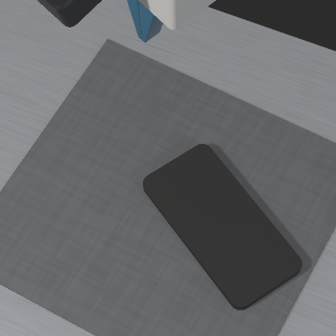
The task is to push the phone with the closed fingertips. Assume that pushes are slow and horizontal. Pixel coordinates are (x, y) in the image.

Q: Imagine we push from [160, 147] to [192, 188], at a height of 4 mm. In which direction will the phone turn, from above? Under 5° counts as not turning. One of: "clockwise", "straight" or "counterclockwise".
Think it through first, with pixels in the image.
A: In the image, it goes mostly down.
The center of mass is at [220, 224].
The push's line passes through the center of mass.
Pushing down, through the center of mass, slides it with almost no turn.
Answer: straight
